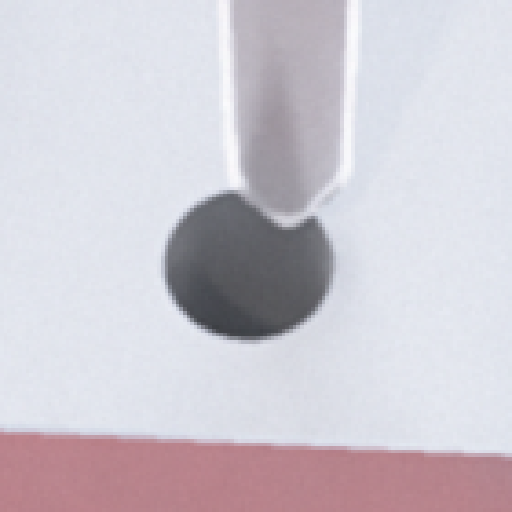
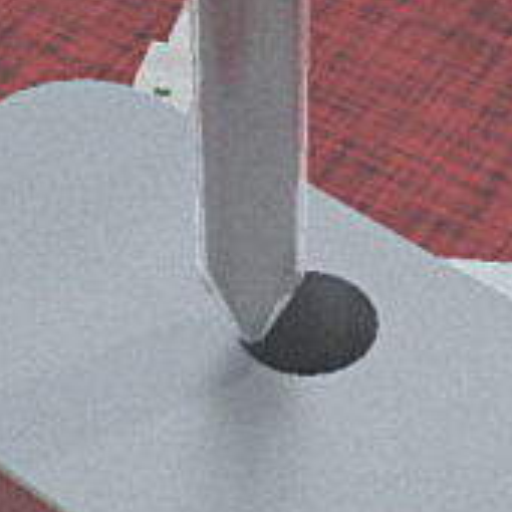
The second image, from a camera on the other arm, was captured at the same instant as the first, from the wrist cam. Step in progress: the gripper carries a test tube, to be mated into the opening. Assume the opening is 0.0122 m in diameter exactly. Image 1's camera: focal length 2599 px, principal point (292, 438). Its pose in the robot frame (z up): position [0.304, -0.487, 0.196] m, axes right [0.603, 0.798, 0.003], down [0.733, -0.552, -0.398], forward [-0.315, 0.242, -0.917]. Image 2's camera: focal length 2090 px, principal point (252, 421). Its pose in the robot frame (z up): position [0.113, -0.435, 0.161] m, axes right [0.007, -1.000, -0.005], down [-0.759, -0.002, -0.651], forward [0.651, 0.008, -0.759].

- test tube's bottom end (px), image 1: (288, 213)
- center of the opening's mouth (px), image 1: (248, 263)
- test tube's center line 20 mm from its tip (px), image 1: (289, 65)
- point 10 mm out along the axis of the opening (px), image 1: (246, 195)
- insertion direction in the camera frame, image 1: [0.00, 0.40, 0.92]
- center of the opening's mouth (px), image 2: (306, 322)
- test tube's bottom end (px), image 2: (251, 333)
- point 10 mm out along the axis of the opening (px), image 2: (308, 237)
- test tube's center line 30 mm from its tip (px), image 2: (249, 53)
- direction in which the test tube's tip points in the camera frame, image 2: [0.01, 0.65, 0.76]
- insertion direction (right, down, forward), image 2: [0.01, 0.65, 0.76]
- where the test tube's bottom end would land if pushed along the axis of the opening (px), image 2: (251, 334)
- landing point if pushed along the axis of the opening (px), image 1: (288, 214)

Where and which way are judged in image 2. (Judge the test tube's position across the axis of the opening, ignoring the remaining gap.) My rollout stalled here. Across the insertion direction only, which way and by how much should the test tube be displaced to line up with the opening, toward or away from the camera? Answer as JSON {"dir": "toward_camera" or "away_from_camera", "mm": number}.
{"dir": "away_from_camera", "mm": 1.5}

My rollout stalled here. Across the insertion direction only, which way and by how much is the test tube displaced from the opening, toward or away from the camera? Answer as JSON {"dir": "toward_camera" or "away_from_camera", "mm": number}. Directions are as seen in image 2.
{"dir": "toward_camera", "mm": 1.5}

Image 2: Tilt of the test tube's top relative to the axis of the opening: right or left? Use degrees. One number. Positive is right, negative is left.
0.0
